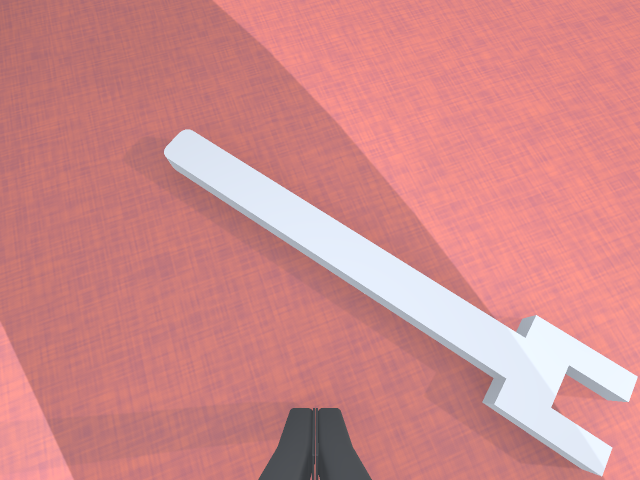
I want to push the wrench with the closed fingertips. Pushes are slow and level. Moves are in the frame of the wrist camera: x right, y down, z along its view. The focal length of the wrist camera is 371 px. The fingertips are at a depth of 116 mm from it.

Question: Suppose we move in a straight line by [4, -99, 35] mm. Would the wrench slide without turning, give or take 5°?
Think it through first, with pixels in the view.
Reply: The push goes from [315, 423] to [326, 138].
In the view, it goes mostly up.
The center of mass is at [387, 280].
The push's line passes left of the center of mass.
Pushing up, left of the center of mass, turns it clockwise.
Answer: No.
